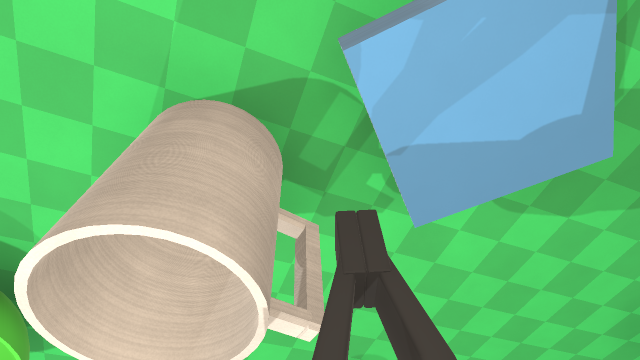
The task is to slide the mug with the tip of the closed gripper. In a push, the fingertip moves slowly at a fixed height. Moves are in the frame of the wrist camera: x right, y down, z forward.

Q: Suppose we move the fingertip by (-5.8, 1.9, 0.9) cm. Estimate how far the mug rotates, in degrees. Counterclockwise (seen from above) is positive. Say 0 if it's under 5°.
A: -20
